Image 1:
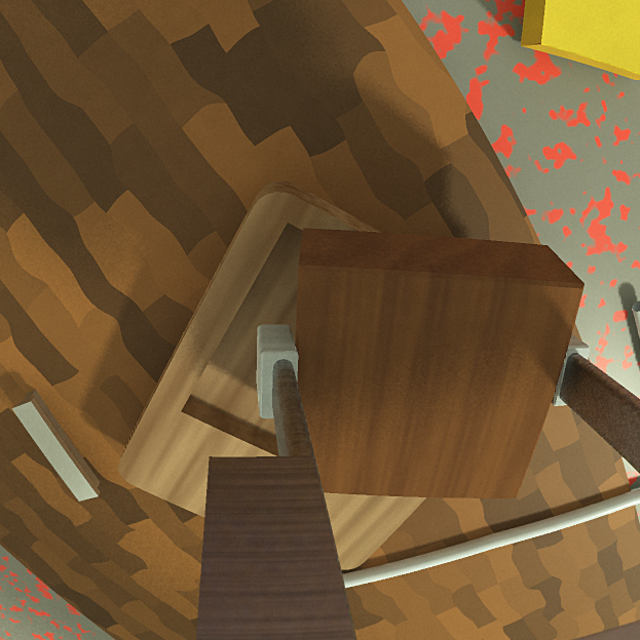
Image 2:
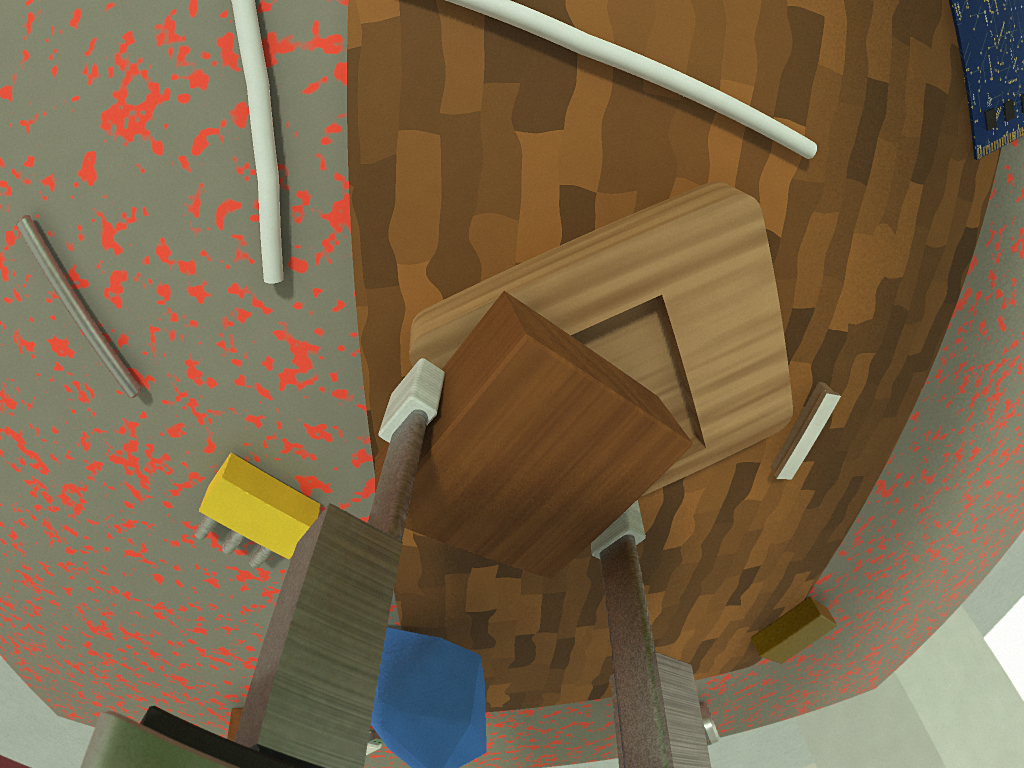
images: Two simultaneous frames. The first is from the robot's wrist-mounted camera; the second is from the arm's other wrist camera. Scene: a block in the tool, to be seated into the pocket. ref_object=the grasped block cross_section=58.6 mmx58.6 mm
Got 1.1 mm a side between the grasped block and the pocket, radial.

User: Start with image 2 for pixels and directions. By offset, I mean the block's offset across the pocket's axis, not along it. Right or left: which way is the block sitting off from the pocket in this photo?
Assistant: left

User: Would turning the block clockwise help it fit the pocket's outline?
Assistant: Yes.

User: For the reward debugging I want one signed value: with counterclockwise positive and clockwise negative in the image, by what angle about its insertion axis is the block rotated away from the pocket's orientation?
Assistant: 27°

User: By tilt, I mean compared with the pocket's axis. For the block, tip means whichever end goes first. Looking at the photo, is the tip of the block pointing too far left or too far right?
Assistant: It's pointing too far left.

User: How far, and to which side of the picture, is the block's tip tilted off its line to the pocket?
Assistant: 4° to the left

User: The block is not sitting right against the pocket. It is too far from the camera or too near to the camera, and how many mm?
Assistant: Too near to the camera, by 10.0 mm.
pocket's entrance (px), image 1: (332, 376)
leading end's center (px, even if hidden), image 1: (414, 346)
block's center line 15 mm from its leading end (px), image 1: (422, 378)
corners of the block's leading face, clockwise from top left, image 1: (306, 230), (542, 246), (495, 438), (296, 429)
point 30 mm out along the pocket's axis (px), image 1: (340, 446)
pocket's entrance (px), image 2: (594, 422)
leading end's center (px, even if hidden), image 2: (520, 425)
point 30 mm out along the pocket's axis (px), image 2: (623, 492)
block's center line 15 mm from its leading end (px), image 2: (533, 460)
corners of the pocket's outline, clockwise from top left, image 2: (454, 388), (662, 294), (705, 448), (538, 520)
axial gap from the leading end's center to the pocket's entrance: 3.2 mm
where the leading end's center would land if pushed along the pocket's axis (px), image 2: (518, 418)
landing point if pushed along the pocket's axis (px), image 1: (412, 340)

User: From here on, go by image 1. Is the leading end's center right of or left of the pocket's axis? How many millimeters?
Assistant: 22.3 mm right

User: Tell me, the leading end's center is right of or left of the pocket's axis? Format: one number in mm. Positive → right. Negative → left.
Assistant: +22.3
